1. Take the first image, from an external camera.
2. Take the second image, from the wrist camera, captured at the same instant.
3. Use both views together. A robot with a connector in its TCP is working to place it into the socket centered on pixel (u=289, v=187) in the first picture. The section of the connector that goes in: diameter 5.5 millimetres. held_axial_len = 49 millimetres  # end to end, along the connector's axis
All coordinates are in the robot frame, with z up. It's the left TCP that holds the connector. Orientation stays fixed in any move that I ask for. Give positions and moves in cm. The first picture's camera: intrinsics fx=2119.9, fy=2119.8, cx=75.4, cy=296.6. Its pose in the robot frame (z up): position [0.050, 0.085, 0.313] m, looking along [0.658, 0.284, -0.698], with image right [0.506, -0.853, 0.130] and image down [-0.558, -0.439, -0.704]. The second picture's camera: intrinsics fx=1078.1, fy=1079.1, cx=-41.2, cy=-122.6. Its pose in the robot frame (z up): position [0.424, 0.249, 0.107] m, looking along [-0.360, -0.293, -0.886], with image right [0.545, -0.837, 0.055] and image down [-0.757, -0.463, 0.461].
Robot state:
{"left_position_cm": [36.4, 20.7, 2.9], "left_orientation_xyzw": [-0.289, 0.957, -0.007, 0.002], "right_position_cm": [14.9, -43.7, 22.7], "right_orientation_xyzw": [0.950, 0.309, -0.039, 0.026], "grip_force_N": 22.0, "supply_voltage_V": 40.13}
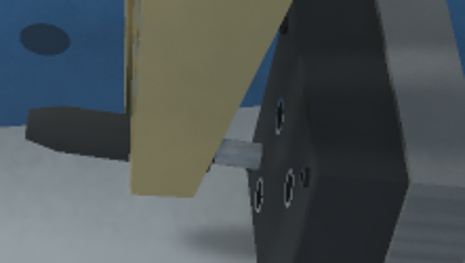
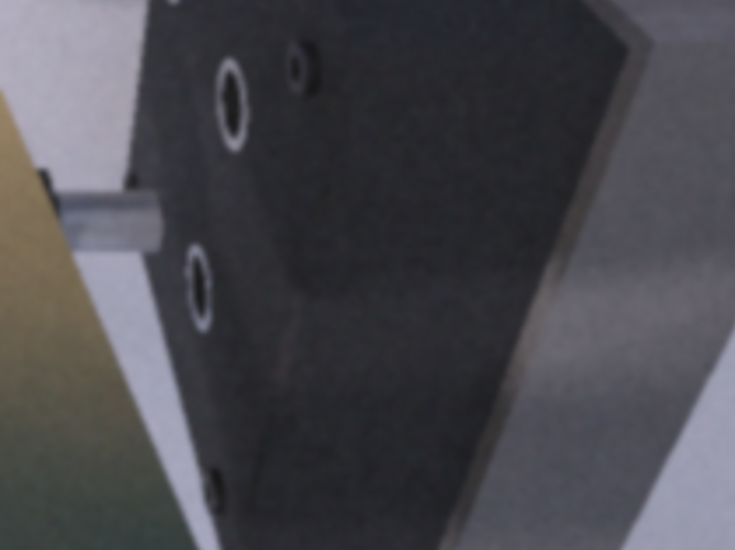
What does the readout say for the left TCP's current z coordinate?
2.9
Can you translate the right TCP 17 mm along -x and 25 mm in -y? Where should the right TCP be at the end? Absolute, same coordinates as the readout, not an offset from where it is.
[13.2, -46.2, 22.7]
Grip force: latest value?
22.0 N
